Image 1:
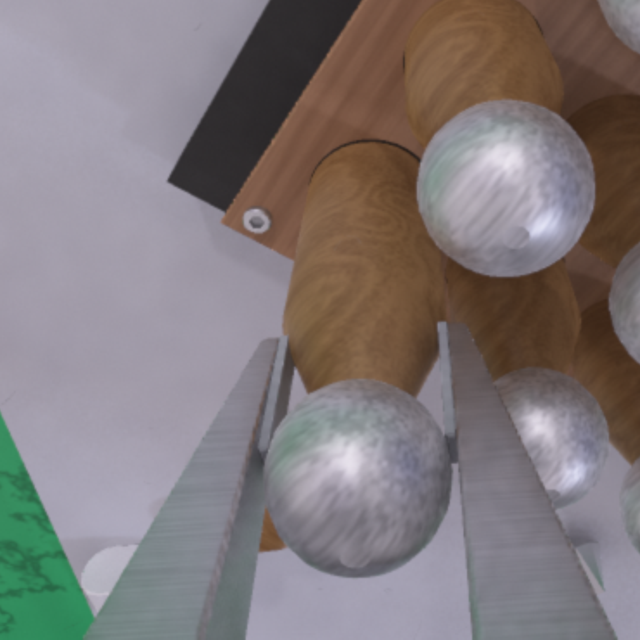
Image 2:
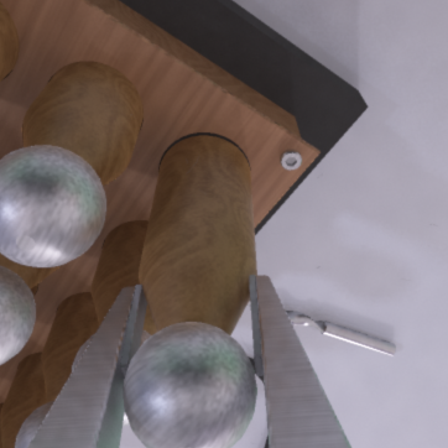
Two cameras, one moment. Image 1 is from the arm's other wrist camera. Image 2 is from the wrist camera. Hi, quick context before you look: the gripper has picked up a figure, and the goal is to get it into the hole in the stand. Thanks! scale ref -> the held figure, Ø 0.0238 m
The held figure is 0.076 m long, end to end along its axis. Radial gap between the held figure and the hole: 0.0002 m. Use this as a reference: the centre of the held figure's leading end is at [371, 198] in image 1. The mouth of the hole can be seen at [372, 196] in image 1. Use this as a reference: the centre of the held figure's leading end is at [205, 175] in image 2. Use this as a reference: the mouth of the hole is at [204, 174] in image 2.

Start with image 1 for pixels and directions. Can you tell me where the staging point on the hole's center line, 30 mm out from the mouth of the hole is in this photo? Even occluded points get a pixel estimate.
[366, 295]
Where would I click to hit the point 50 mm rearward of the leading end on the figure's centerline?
[362, 382]
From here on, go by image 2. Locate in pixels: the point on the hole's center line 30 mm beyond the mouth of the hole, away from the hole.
[200, 244]
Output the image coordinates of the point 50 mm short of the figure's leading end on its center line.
[195, 319]
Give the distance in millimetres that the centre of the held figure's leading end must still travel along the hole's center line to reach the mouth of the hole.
0.6 mm
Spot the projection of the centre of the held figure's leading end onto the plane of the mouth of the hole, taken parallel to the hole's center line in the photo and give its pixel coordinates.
[205, 174]
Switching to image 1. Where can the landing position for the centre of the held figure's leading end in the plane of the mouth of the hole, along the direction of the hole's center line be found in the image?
[371, 196]
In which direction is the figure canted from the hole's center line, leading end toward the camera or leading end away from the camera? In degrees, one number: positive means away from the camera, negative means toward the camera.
2
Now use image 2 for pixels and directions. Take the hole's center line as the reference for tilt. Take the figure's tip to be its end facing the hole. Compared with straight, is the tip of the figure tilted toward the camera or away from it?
The tip is tilted 2° toward the camera.
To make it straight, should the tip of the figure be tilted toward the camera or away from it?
The tip should be tilted 2° away from the camera.
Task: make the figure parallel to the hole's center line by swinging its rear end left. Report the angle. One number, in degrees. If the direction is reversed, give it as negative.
0
